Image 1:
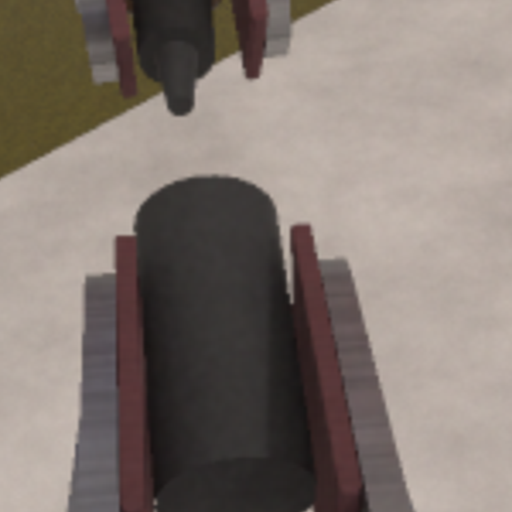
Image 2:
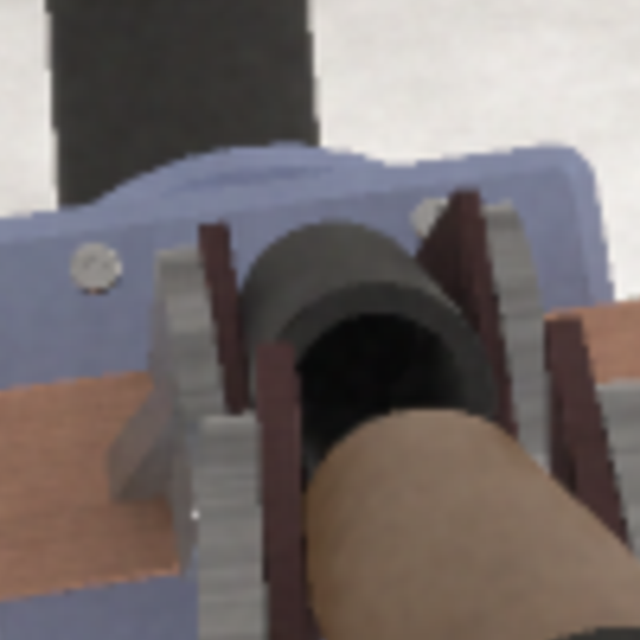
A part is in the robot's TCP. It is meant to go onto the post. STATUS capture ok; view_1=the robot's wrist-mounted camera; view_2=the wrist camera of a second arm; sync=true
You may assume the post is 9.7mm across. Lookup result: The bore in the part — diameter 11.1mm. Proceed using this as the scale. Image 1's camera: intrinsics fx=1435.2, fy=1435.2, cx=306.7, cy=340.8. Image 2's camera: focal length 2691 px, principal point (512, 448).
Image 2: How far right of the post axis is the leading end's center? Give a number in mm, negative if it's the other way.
+1.5
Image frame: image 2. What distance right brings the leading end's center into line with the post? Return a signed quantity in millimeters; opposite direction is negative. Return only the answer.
-1.5
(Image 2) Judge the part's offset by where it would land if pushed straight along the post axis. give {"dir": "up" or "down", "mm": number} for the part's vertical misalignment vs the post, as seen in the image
{"dir": "up", "mm": 1.7}
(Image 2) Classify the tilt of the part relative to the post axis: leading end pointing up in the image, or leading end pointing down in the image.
down
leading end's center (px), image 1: (205, 220)
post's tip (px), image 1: (180, 106)
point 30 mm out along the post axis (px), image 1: (198, 323)
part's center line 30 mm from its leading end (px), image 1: (234, 472)
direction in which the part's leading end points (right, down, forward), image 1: [-0.13, -0.82, 0.56]
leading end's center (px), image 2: (377, 401)
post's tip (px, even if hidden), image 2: (382, 470)
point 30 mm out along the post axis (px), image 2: (332, 395)
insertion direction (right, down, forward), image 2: [0.16, 0.16, -0.97]
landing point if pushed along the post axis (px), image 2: (407, 440)
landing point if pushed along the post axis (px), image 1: (196, 115)
